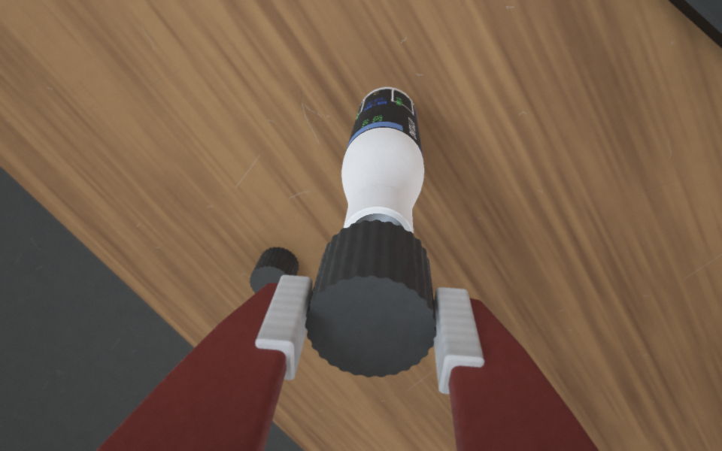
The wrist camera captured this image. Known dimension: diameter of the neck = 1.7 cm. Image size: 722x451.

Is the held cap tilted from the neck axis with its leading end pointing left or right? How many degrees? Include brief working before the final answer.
Leading end at (375, 267)
10 mm back along its center line: (372, 296)
If it were straight, that would be at (373, 296)
The difference has a component of 0.1 px left
At about 5.31 px/mm, that's 0.1 / 5.31 = 0.0 mm
Its rear end leans asin(0.0 / 10) = 0° that way
Answer: 0 deg
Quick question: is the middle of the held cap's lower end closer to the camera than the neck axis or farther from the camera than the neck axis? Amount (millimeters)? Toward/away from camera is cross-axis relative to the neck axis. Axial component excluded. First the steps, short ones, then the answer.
Leading end at (375, 267), neck at (377, 239)
Gap along the axis ≈ 14.0 mm
Pushed straight on, it lands at (377, 234)
Its miss has a component of 5.2 px closer to the camera
Scale that way ≈ 3.66 px/mm
Offset = 5.2 / 3.66 = 1.4 mm
Answer: closer, 1.4 mm
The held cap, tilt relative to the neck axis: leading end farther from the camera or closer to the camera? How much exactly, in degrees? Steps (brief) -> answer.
Leading end at (375, 267)
10 mm back along its center line: (372, 296)
If it were straight, that would be at (373, 296)
The difference has a component of 0.0 px closer to the camera
At about 4.26 px/mm, that's 0.0 / 4.26 = 0.0 mm
Its rear end leans asin(0.0 / 10) = 0° that way
Answer: 0 deg
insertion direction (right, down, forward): [0.07, -0.47, 0.88]
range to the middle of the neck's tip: 10.5 cm
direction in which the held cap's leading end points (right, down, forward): [0.07, -0.47, 0.88]
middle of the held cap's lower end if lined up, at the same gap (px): (375, 272)
